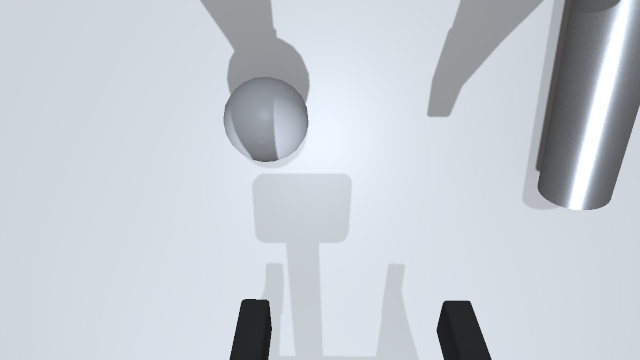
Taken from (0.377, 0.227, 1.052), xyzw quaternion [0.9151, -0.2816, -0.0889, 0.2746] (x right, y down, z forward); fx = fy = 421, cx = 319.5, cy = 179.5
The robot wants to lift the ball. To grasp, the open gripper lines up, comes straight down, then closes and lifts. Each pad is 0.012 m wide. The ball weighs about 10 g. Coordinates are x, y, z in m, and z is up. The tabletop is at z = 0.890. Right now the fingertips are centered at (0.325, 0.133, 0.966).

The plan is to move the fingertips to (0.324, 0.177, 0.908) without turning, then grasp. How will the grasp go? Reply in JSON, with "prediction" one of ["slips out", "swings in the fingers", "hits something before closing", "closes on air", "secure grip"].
{"prediction": "secure grip"}

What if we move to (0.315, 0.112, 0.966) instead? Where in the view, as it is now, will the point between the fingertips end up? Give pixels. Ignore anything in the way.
(361, 359)

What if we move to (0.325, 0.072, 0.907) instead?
(412, 283)
